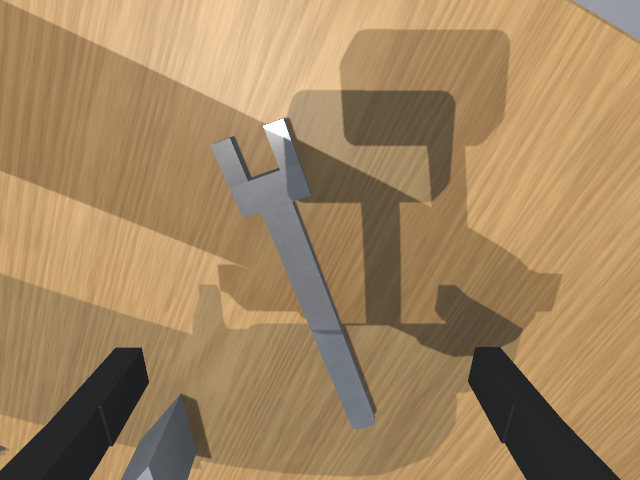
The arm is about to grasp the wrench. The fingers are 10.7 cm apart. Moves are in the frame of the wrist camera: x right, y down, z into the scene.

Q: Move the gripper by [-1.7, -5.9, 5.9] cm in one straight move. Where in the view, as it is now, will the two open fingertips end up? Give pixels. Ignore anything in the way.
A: [170, 202] and [386, 204]

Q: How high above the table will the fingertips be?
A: -0.8 cm

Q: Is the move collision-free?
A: No.

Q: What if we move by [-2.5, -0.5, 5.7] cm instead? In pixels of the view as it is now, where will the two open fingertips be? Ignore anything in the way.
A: [151, 313] and [370, 313]

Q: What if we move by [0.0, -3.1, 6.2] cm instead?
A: [207, 260] and [418, 261]

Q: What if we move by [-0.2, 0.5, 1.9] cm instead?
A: [164, 360] and [443, 360]

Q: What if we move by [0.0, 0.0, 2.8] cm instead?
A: [179, 340] and [442, 340]

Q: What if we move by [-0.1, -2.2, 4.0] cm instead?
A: [189, 283] and [431, 284]

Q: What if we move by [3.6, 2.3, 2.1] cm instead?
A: [266, 404] and [540, 403]
